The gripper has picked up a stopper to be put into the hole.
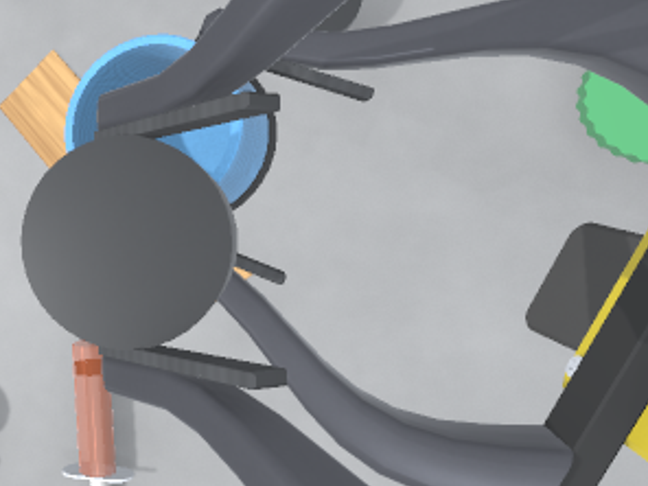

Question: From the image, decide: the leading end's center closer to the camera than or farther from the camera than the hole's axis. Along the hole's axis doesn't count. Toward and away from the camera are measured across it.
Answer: Closer
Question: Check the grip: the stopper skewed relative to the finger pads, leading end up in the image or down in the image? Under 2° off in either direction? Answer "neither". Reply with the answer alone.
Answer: neither
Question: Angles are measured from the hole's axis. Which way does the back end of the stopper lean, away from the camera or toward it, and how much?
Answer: Toward the camera, 4 degrees.
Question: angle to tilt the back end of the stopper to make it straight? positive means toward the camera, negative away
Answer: -4°
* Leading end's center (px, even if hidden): (156, 239)
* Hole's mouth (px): (146, 125)
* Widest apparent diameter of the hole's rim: 168 px
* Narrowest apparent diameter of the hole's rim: 153 px
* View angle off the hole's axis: 21°
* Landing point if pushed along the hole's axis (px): (174, 239)
